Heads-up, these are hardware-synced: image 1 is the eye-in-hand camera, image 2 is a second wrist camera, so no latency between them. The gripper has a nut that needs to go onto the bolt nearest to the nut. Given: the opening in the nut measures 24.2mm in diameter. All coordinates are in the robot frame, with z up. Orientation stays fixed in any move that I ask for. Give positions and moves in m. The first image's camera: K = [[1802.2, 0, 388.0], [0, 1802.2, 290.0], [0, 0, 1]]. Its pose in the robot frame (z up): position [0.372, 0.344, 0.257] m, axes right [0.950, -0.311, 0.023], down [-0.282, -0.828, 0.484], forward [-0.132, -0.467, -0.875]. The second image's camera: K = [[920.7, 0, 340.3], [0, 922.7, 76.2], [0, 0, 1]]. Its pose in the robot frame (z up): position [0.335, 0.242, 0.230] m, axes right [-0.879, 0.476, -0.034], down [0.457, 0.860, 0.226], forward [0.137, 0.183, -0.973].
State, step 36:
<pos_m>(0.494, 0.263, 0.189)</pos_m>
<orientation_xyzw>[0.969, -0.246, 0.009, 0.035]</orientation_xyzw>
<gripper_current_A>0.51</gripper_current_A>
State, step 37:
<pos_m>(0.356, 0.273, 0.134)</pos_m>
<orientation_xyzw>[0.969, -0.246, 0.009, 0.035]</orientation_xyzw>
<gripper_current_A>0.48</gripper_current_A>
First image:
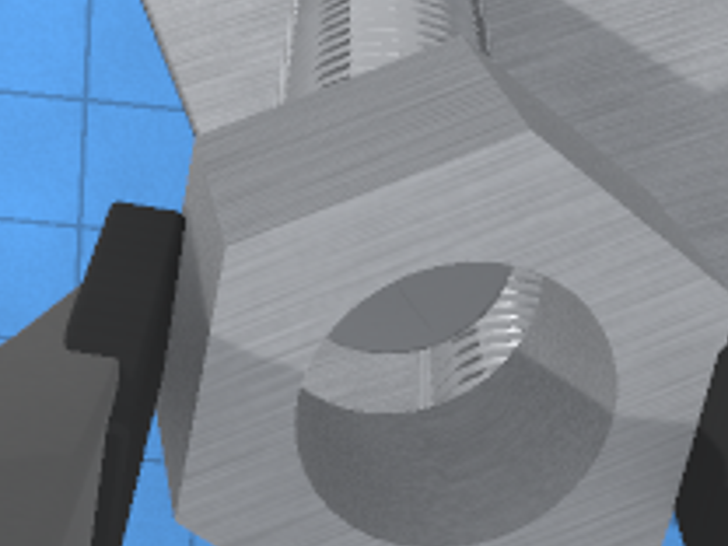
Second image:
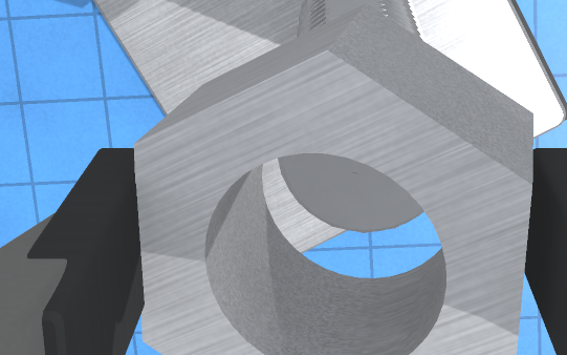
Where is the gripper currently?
(0.356, 0.273, 0.134)
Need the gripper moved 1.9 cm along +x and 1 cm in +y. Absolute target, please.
(0.375, 0.283, 0.134)
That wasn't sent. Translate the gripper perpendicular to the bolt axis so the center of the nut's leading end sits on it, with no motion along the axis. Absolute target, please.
(0.355, 0.273, 0.134)
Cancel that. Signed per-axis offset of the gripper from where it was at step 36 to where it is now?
(-0.138, 0.010, -0.055)
